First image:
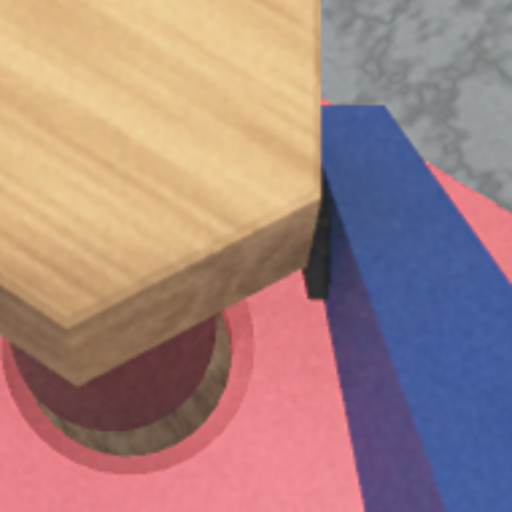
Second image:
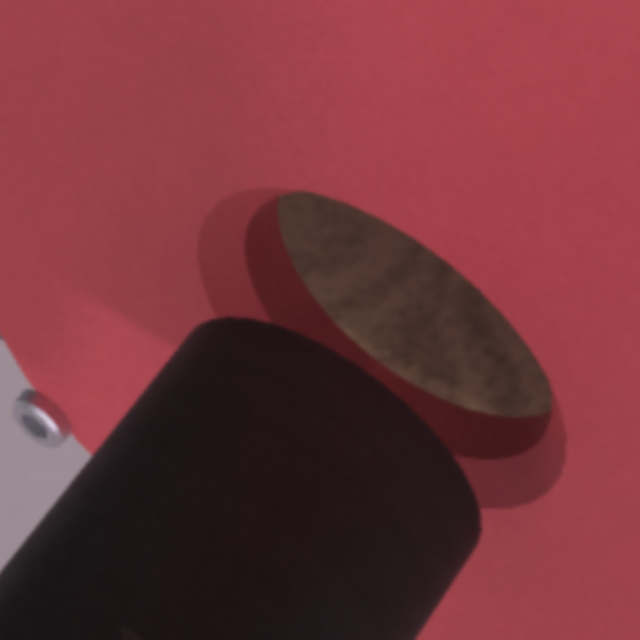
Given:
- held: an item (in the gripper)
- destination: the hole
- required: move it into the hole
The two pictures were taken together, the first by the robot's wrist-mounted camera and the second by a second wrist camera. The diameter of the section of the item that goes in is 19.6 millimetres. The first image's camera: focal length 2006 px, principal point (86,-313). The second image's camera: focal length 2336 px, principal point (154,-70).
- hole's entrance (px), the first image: (127,340)
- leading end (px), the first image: (112,323)
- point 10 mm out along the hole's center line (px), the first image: (129,315)
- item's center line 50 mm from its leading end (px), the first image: (94,153)
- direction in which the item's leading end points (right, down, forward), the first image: [0.04, 0.52, 0.85]
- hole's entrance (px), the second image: (374,352)
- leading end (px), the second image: (327,443)
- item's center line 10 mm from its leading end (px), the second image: (228,580)
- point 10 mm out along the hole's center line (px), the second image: (276,478)
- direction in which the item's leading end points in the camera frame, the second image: [0.57, -0.62, 0.54]
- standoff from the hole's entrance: 5.8 mm
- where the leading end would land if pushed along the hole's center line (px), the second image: (382,371)
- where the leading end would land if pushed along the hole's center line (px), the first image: (111,337)
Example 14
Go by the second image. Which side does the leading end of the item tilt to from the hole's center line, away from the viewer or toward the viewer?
toward
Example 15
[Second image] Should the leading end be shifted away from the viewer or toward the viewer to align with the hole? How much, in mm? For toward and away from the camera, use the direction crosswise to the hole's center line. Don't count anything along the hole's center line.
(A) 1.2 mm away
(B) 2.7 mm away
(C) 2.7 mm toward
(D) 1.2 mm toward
D
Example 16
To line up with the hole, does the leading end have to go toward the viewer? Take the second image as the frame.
yes
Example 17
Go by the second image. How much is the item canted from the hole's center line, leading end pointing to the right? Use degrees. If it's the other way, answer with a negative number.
-1
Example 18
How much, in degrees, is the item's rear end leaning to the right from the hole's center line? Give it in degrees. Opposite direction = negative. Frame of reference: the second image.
1
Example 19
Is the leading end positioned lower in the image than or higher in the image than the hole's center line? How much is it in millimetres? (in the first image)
higher, 0.3 mm
